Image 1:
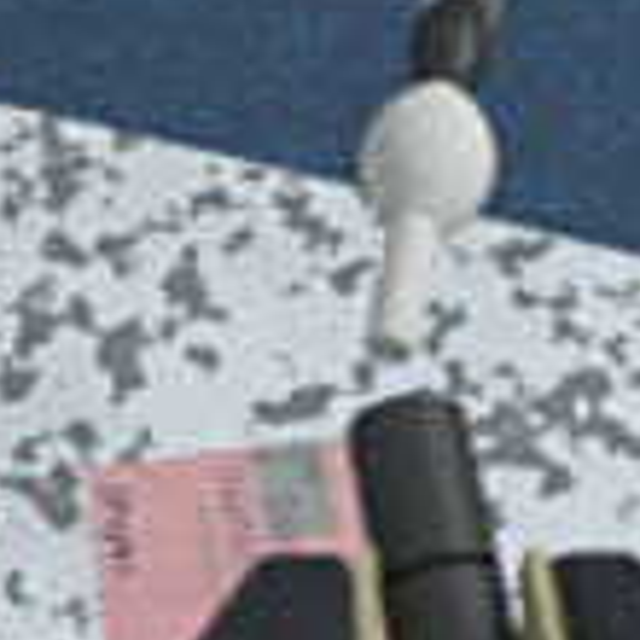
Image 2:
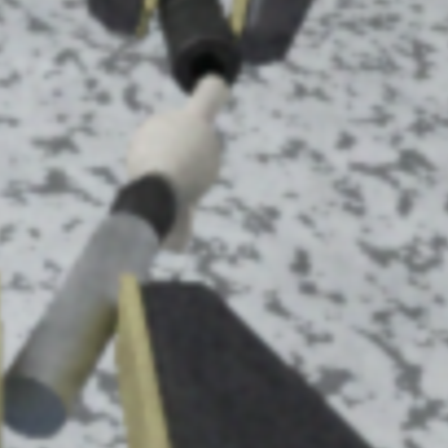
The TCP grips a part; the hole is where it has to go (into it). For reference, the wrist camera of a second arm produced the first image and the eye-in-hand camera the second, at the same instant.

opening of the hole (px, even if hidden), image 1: (404, 419)
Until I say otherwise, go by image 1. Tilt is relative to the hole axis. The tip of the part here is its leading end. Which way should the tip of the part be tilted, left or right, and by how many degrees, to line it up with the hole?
Right, 20 degrees
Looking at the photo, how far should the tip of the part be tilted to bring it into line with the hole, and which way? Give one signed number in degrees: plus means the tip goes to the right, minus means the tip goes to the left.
20°
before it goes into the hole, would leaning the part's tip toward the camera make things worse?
yes
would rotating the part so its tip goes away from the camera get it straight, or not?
yes
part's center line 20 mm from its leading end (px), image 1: (434, 129)
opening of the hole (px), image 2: (207, 68)
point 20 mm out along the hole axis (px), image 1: (351, 175)
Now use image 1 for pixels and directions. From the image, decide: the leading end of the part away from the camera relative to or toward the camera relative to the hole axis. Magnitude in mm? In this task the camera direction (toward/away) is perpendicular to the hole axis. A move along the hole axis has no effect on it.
0.1 mm away
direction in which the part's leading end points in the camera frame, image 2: [0.37, -0.44, 0.82]
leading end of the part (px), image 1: (388, 349)
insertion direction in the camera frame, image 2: [0.01, -0.46, 0.89]
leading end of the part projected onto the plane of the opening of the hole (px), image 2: (207, 69)
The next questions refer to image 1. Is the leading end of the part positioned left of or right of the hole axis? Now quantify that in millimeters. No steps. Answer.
0.1 mm left
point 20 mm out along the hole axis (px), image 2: (231, 151)
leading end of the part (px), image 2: (213, 90)
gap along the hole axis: 5.5 mm
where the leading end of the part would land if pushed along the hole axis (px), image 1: (403, 421)
